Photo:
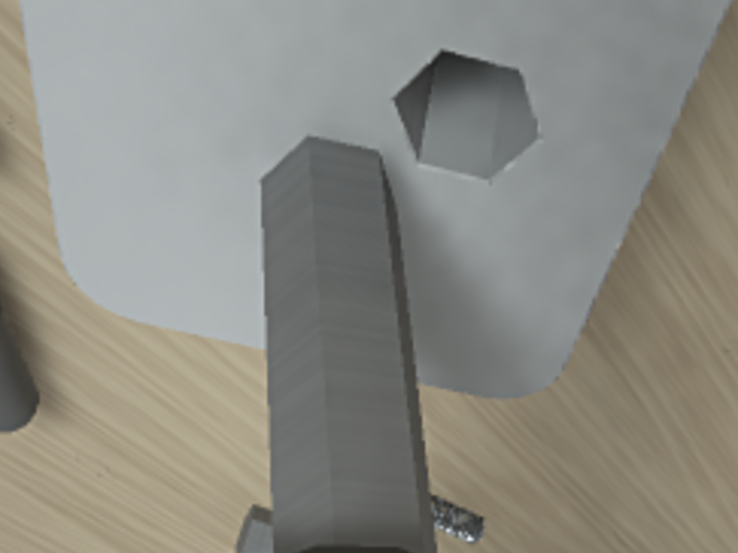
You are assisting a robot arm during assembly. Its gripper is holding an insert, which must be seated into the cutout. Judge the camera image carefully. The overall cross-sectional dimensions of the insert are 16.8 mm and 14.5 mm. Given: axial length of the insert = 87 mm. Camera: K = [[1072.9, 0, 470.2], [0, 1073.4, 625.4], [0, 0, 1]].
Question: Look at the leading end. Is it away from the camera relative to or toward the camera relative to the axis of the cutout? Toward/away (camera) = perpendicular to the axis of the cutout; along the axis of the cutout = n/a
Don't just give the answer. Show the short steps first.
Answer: Leading end at x=329, y=193, cutout at x=466, y=121
Gap along the axis ≈ 4.1 mm
Pushed straight in, it lands at x=335, y=169
Its miss has a component of 78.9 px away from the camera
Scale that way ≈ 7.06 px/mm
Offset = 78.9 / 7.06 = 11.2 mm
Answer: away

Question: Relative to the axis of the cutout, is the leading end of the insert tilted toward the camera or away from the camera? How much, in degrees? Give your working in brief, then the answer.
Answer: If it were straight, the insert would be seen about 42° from end-on
It's seen about 40° from end-on
Its back end leans 42 - 40 = 2° toward the camera, so its leading end points away from the camera
Answer: away, 2°

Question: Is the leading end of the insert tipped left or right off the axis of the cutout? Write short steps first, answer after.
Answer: Leading end at x=329, y=193
30 mm back along its center line: x=344, y=385
If it were straight, that would be at x=287, y=387
The difference has a component of 56.6 px right
At about 9.42 px/mm, that's 56.6 / 9.42 = 6.0 mm
Its back end leans asin(6.0 / 30) = 12° that way, so its leading end points left
Answer: left

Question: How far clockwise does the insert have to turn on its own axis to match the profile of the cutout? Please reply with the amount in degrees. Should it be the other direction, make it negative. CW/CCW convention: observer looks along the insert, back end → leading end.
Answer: -7
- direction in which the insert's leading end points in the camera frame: [-0.11, -0.88, 0.47]
